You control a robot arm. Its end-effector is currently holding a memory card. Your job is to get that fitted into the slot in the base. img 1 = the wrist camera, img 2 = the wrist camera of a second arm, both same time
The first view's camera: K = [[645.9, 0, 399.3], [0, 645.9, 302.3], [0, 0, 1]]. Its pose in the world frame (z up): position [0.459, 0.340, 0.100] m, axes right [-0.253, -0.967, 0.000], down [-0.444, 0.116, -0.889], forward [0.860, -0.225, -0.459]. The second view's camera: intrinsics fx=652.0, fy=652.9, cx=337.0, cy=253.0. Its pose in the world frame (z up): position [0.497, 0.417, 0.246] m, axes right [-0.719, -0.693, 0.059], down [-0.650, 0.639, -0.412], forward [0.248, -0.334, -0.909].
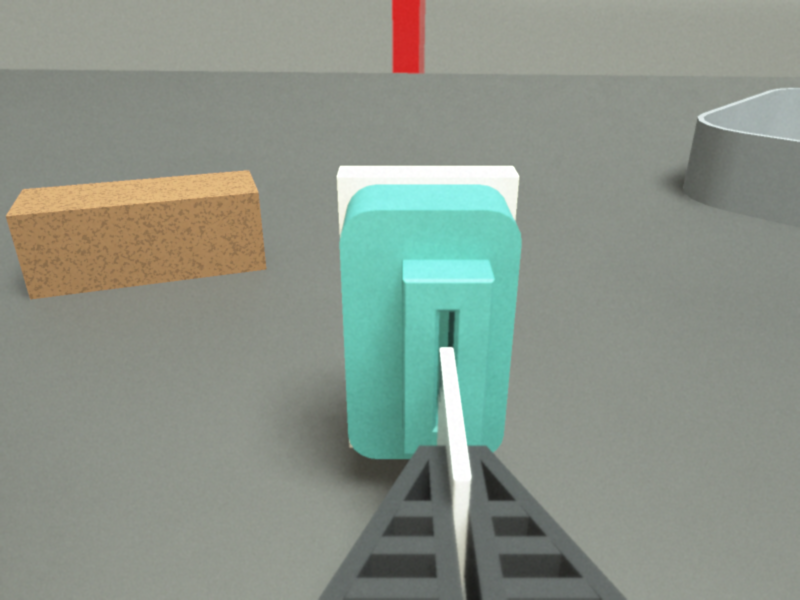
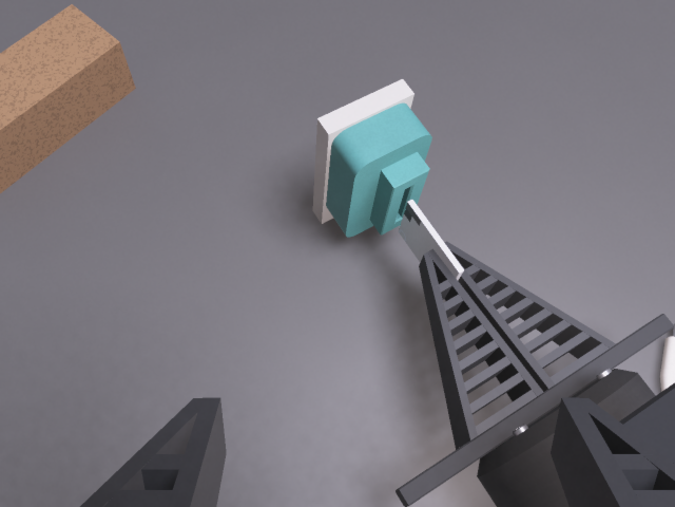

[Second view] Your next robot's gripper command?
Shift the memory card 2 mm to the right and 5 mm toward the viewer. Then guide it straight in.
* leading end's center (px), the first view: [444, 404]
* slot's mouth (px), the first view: [445, 373]
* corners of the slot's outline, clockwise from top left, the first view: [439, 313], [455, 313], [450, 428], [435, 428]
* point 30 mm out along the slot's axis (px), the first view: [458, 495]
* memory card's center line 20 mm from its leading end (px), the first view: [452, 483]
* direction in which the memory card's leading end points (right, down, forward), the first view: [0.00, -0.46, 0.89]
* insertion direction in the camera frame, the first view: [0.00, -0.46, 0.89]
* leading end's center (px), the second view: [404, 215]
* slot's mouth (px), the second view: [404, 204]
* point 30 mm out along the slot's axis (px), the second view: [451, 269]
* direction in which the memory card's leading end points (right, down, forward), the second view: [-0.52, -0.79, 0.32]
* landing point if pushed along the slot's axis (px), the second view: [401, 211]
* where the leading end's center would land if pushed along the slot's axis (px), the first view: [443, 397]
